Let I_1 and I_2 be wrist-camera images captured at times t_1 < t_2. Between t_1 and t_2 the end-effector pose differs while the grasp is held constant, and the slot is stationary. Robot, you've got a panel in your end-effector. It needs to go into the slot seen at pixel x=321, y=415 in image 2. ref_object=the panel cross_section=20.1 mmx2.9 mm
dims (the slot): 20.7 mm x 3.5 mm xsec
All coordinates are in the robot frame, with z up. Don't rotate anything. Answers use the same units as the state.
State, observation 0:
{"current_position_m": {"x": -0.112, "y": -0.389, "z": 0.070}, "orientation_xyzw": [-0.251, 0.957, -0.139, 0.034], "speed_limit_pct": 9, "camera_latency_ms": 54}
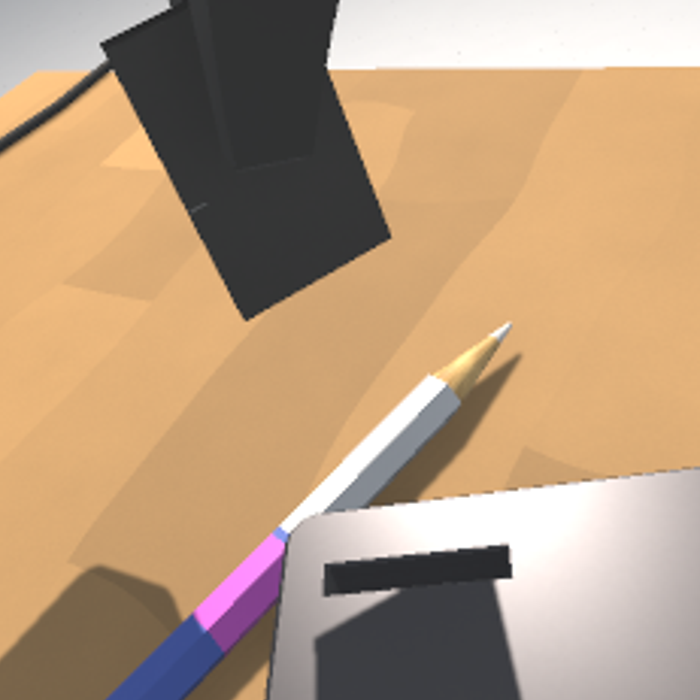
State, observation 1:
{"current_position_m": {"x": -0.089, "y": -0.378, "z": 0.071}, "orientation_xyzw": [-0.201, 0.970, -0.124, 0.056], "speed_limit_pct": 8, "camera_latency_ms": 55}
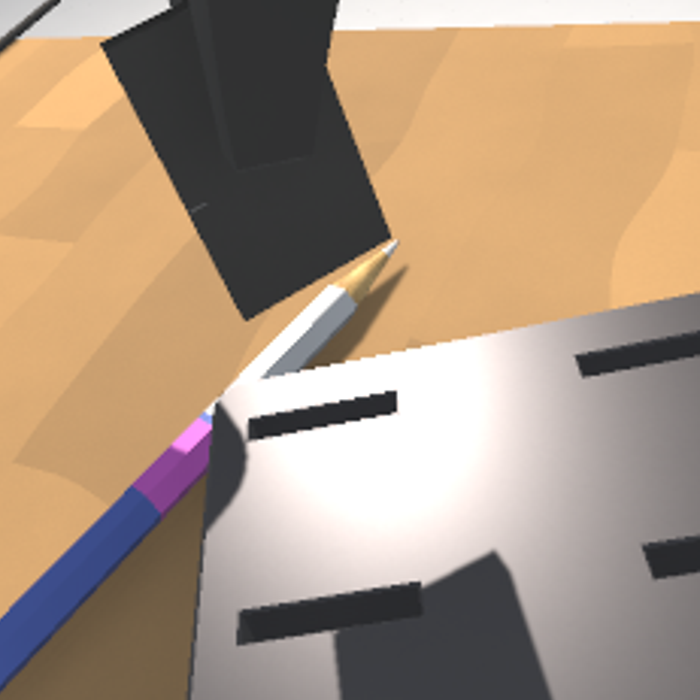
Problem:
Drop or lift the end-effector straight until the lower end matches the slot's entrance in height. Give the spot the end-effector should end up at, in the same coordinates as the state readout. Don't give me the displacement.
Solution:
{"x": -0.089, "y": -0.378, "z": 0.045}
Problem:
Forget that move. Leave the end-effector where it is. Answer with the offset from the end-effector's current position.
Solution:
{"x": 0.000, "y": 0.000, "z": 0.000}
